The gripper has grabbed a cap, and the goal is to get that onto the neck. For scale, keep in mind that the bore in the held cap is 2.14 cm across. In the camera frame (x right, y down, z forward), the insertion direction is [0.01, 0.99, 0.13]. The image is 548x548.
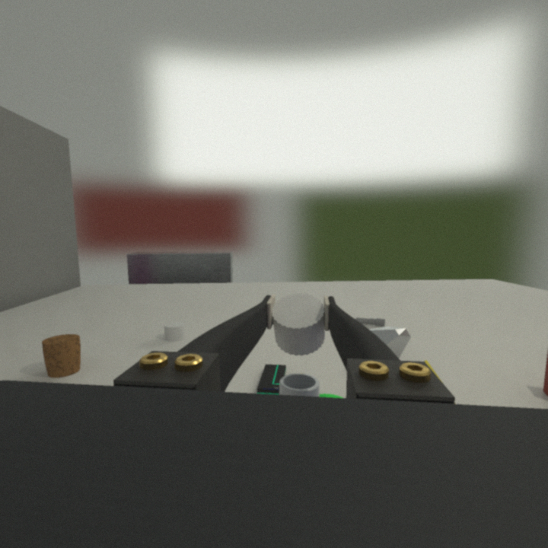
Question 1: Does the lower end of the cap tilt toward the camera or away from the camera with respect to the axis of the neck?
Away

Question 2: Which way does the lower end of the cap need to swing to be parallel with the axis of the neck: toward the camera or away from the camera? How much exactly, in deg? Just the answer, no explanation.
Toward, 28 degrees

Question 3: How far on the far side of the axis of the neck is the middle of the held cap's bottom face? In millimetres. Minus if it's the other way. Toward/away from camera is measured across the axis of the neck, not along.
+19

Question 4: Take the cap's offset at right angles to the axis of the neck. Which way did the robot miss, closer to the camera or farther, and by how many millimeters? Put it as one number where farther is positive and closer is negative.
+19 mm

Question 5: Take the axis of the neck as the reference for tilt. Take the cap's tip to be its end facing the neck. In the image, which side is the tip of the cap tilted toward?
Right

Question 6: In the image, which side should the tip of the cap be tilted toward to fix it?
Left

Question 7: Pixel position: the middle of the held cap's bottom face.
[299, 336]

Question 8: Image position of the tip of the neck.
[299, 381]

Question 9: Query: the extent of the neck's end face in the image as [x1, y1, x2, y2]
[279, 372, 319, 390]

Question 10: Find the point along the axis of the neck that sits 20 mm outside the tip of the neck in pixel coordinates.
[299, 343]

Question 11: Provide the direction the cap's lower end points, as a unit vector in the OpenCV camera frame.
[0.10, 0.81, 0.57]

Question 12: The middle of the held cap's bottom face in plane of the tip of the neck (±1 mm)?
No

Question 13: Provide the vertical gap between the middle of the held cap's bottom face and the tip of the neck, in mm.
17 mm

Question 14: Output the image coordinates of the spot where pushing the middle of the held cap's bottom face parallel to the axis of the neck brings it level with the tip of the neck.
[299, 366]

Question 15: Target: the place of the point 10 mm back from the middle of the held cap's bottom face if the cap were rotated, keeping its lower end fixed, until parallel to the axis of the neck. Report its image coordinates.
[300, 318]
